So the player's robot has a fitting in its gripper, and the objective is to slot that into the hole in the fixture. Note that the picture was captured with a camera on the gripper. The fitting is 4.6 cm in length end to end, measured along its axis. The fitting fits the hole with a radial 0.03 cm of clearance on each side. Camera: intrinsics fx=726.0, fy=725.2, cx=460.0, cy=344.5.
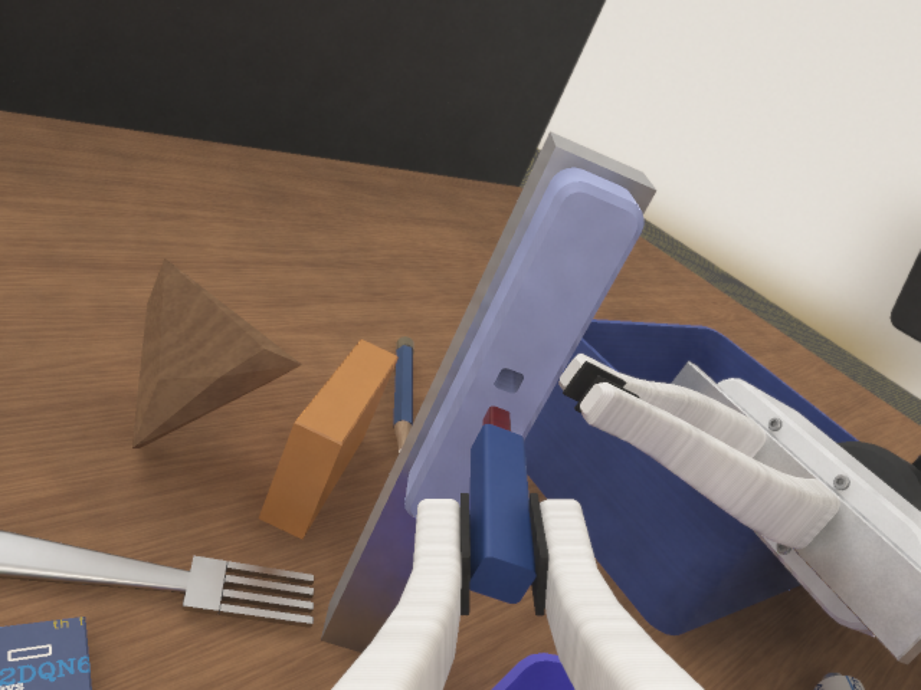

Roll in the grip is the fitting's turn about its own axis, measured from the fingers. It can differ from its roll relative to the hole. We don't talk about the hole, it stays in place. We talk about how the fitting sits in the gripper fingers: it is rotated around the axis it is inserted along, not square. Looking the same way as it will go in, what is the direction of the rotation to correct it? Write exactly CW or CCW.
CCW
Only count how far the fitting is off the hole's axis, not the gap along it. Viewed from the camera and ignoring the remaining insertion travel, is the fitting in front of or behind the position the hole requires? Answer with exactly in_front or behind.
behind
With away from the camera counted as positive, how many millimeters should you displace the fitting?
-3.9 mm
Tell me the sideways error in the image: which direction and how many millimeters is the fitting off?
Left, 3.1 mm
